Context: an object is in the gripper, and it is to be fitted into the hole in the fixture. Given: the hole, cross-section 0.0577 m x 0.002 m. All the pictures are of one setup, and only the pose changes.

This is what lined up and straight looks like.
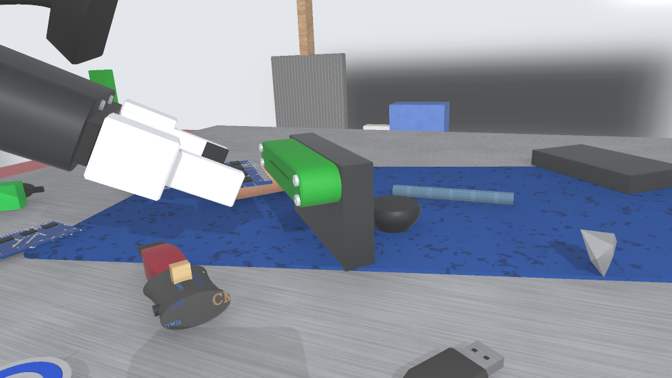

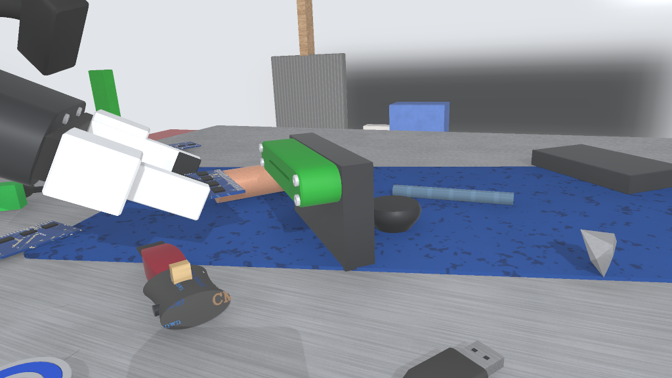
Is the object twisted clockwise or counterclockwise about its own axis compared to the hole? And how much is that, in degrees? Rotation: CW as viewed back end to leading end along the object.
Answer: 0°
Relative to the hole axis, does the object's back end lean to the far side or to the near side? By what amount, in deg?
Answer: 7° to the near side
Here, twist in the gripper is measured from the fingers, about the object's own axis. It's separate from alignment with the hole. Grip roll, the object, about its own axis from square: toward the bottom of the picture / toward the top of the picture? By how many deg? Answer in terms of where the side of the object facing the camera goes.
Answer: 0°
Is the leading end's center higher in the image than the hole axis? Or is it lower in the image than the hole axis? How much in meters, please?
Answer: 0.003 m lower
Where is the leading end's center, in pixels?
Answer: [231, 179]
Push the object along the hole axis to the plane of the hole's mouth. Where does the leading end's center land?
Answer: [275, 174]
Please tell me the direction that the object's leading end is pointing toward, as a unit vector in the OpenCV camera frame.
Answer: [0.89, -0.17, 0.43]

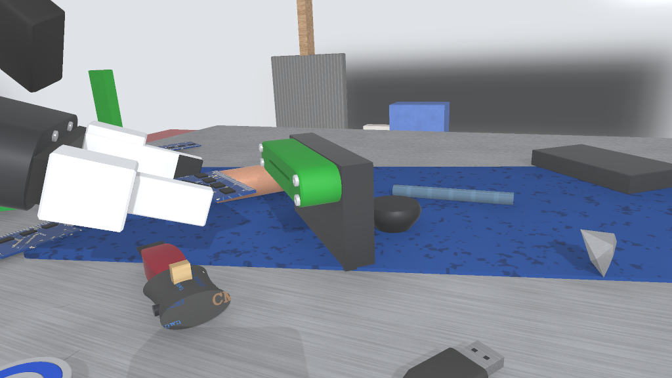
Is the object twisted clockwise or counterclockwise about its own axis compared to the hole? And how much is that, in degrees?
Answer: 0°
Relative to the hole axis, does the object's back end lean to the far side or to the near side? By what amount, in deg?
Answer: 14° to the near side
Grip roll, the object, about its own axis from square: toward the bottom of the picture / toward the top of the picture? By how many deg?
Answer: 0°
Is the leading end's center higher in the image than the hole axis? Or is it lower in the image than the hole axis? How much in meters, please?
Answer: 0.004 m lower
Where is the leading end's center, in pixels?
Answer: [235, 180]
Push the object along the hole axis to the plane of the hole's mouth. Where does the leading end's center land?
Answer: [278, 175]
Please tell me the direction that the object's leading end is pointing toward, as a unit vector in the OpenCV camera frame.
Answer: [0.82, -0.21, 0.53]

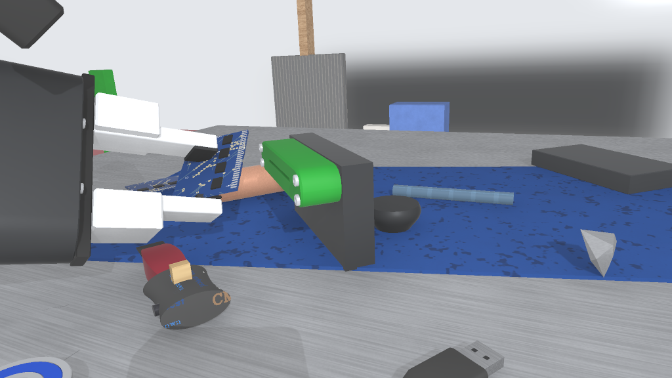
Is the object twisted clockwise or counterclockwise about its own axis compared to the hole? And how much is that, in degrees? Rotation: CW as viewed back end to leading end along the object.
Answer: 23° clockwise
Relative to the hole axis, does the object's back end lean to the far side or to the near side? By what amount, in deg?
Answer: 25° to the far side
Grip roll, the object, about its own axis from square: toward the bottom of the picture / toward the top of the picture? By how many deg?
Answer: 30° up
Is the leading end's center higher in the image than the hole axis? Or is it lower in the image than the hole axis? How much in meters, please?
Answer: 0.009 m higher
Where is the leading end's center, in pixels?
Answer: [243, 157]
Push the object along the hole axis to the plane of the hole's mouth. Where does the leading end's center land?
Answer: [273, 154]
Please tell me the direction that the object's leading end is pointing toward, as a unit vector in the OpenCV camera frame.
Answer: [0.97, -0.20, -0.13]
